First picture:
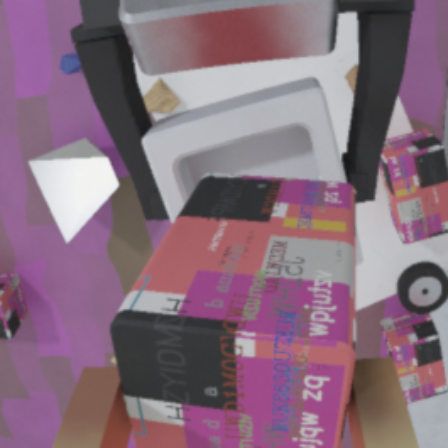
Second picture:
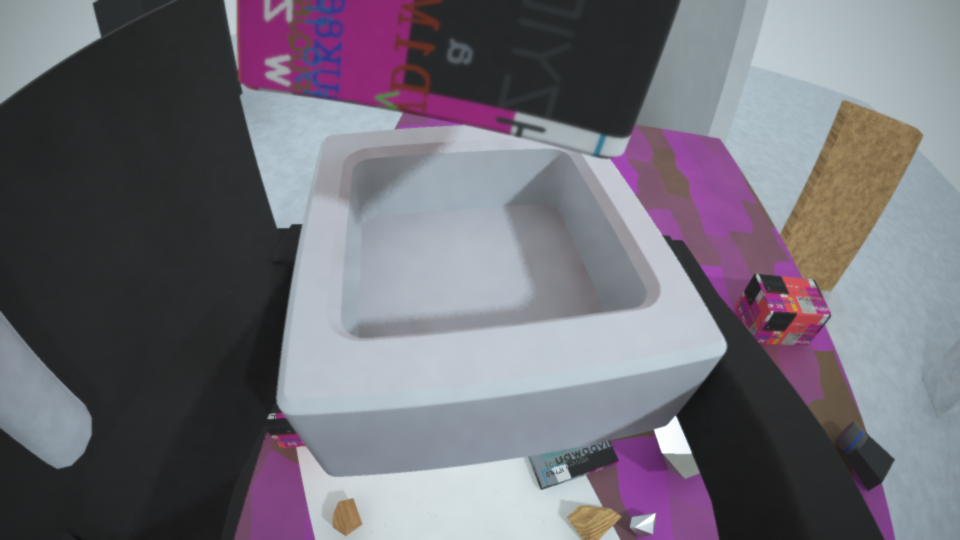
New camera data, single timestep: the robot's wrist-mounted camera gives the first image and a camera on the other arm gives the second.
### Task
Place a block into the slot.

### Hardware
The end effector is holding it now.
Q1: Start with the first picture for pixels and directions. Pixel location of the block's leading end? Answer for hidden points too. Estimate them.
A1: (275, 245)
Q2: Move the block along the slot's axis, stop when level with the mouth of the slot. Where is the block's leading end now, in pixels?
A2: (274, 212)
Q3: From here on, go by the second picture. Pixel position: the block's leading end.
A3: (452, 59)
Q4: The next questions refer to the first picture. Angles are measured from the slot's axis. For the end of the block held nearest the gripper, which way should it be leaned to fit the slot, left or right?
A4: right
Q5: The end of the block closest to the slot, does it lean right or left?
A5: It leans right.
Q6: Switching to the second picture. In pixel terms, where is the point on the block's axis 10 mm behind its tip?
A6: (462, 4)
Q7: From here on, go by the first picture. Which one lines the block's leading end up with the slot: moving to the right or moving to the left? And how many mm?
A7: Left, 6.4 mm
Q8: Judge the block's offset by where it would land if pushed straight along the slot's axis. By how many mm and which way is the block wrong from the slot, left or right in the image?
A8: 6.4 mm right
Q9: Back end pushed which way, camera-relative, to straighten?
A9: Toward the camera.
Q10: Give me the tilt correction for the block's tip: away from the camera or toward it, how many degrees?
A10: Away from the camera, 3°
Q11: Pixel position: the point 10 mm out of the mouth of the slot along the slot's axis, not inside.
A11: (258, 214)
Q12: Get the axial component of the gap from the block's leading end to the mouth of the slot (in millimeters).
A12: 29.9 mm
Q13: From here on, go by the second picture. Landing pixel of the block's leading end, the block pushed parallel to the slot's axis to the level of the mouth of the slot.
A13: (451, 198)
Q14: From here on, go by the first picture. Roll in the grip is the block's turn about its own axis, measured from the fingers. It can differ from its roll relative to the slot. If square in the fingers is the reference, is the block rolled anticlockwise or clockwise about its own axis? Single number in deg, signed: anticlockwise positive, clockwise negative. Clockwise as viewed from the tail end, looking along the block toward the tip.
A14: -4
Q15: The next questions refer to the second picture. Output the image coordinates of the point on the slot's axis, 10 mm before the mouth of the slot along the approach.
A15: (482, 169)
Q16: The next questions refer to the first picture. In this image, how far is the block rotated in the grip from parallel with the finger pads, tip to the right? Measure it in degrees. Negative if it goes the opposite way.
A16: 8
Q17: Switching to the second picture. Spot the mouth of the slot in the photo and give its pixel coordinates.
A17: (480, 211)
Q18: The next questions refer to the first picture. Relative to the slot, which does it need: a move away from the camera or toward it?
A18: toward
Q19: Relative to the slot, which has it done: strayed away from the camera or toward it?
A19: away
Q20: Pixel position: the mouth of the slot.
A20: (258, 204)
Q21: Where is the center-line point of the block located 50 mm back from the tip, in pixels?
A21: (253, 331)
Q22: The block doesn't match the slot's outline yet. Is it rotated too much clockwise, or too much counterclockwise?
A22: It's rotated too much clockwise.
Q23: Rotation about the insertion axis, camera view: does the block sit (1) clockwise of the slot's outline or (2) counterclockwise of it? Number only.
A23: 1
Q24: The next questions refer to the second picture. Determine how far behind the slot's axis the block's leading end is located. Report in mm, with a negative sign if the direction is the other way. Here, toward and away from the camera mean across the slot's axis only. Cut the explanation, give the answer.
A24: 4.0
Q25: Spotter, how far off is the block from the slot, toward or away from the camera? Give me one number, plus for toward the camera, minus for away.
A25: -4.0 mm
